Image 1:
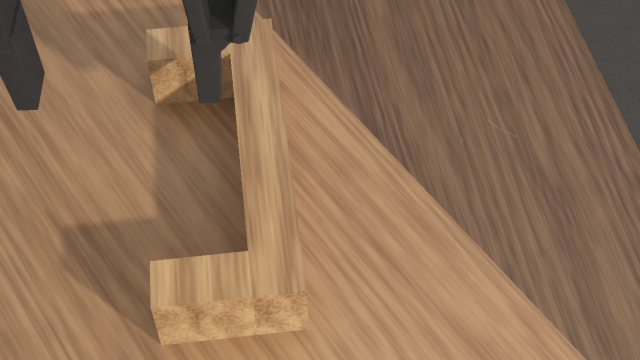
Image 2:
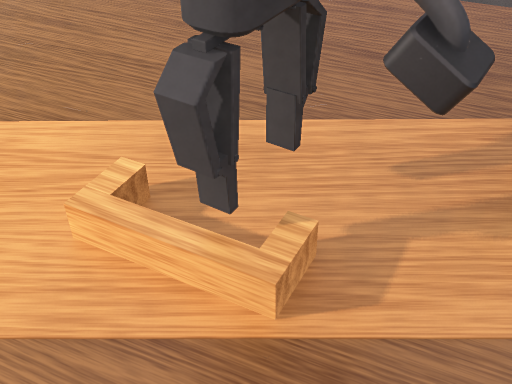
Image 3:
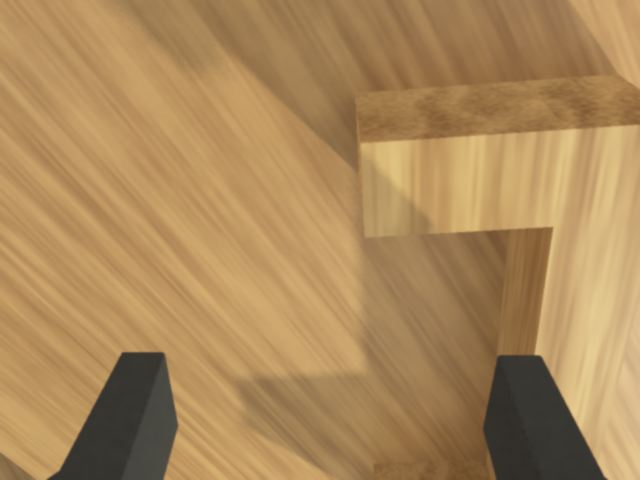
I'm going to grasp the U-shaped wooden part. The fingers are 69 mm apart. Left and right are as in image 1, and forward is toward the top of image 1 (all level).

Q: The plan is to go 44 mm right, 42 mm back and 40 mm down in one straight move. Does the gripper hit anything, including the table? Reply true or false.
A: true
